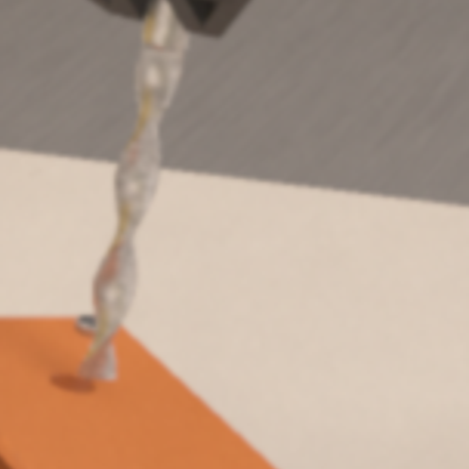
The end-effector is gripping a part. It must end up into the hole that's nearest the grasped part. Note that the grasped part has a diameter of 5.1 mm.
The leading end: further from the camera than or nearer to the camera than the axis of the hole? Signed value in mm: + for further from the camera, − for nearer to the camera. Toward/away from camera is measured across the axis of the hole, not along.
-0.8
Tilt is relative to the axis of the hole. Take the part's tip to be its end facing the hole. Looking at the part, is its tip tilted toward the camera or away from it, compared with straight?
toward
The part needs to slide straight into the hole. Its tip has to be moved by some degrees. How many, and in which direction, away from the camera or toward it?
5.8 degrees, away from the camera.
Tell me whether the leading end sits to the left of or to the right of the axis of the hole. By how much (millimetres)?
right, 2.4 mm
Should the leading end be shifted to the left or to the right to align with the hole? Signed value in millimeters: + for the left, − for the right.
+2.4
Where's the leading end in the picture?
(96, 375)
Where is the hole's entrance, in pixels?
(73, 382)
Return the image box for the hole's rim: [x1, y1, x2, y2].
[50, 373, 95, 392]
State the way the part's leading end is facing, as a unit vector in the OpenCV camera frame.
[-0.15, 0.93, 0.35]
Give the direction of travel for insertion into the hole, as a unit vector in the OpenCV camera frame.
[-0.13, 0.89, 0.44]
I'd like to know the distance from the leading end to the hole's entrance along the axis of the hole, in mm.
1.8 mm
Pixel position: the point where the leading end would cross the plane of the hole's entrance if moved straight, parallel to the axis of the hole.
(93, 389)
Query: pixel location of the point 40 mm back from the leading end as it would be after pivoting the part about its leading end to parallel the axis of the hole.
(164, 45)
